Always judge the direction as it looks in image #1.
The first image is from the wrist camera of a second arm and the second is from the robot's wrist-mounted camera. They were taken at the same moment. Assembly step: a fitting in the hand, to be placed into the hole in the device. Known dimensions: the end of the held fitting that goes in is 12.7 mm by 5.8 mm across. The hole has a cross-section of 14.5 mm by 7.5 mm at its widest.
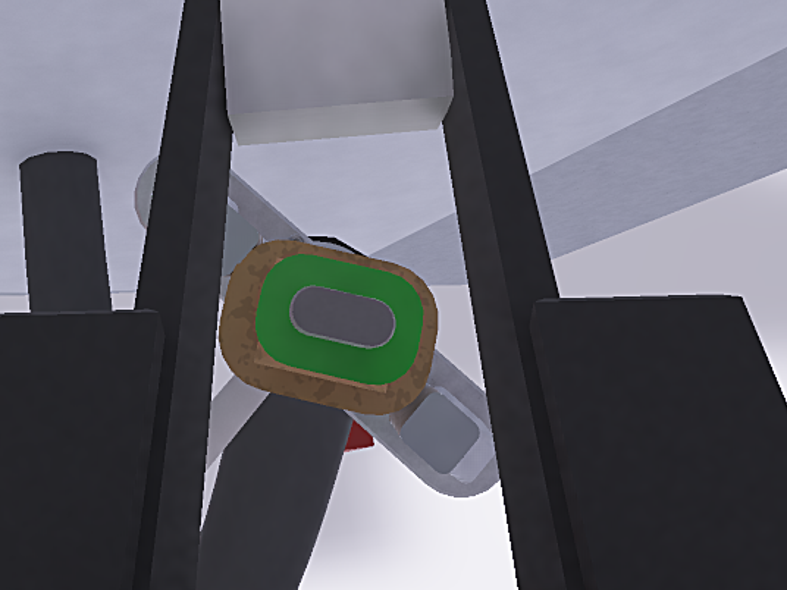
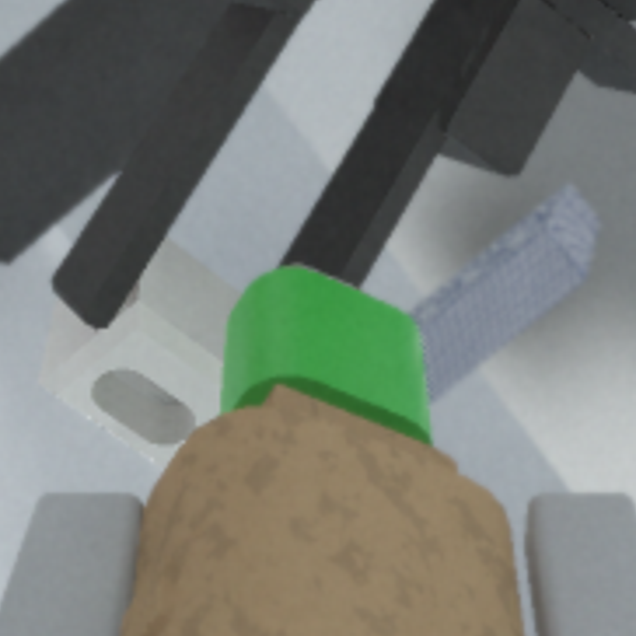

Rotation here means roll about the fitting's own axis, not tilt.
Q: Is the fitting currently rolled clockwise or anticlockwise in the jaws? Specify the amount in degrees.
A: anticlockwise, 29°
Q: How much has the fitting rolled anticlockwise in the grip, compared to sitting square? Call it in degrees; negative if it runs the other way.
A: +29
